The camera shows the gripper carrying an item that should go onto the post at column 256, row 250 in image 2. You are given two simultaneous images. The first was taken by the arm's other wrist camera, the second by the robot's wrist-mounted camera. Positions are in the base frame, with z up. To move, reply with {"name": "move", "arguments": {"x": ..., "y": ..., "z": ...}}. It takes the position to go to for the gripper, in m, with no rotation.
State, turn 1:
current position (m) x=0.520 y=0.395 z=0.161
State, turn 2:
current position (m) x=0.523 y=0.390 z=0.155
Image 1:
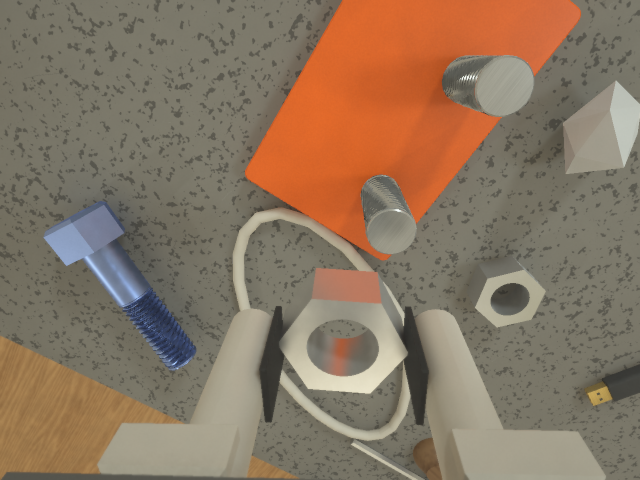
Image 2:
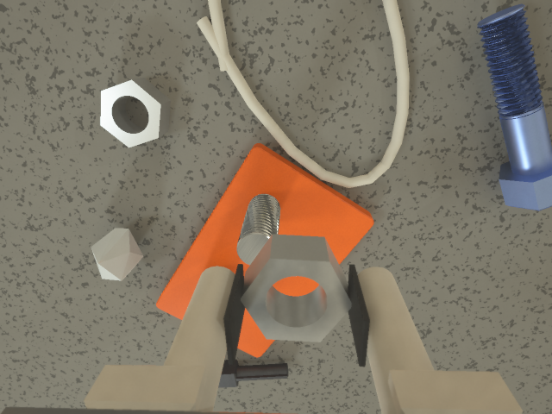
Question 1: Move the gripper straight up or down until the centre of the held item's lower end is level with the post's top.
{"name": "move", "arguments": {"x": 0.523, "y": 0.390, "z": 0.118}}
